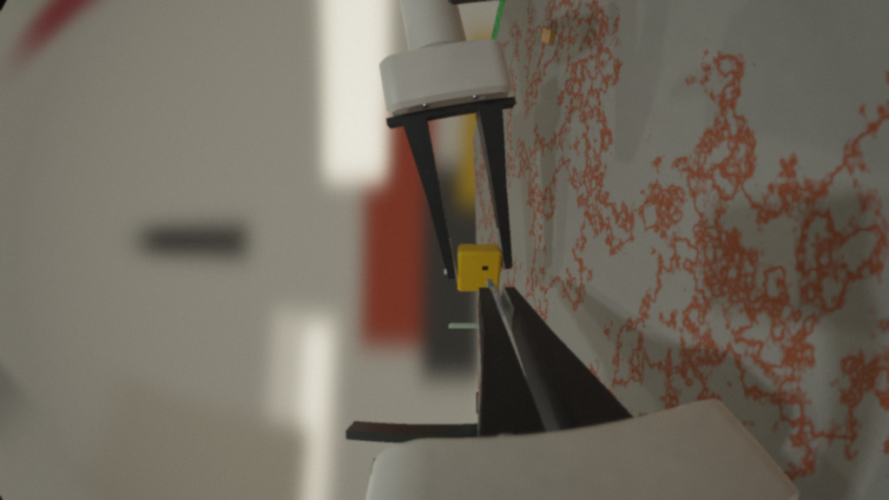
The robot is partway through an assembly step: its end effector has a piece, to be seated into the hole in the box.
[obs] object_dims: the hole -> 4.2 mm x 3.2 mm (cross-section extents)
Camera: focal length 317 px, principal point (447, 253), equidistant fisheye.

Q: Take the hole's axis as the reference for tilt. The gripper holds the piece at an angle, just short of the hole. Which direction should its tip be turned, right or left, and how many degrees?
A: Right, 3 degrees
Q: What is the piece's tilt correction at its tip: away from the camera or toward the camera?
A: The tip needs 7° toward the camera.
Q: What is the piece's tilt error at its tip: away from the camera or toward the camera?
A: The tip is off by 7° away from the camera.
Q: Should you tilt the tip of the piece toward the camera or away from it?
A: toward
